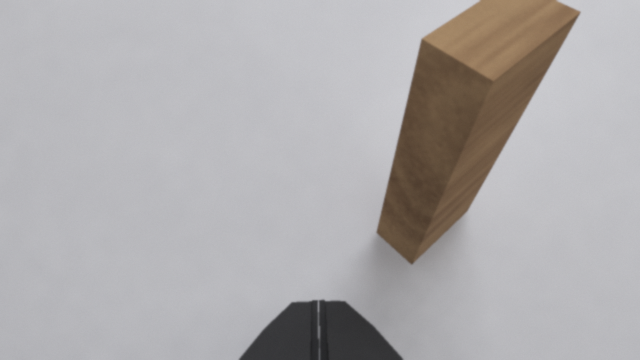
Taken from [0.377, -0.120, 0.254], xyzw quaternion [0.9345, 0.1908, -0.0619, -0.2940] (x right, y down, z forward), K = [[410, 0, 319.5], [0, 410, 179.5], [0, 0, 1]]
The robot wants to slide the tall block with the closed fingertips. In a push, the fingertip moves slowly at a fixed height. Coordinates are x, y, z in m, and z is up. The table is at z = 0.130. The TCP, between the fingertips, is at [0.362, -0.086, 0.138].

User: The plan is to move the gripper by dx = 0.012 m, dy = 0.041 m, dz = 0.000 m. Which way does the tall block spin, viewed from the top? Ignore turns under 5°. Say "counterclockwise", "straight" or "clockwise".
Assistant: clockwise

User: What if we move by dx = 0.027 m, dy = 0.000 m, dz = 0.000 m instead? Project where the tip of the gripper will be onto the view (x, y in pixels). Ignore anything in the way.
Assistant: [409, 347]

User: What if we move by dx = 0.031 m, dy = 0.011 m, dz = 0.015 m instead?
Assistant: [451, 297]

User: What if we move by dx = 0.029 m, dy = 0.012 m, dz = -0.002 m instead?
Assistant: [429, 311]
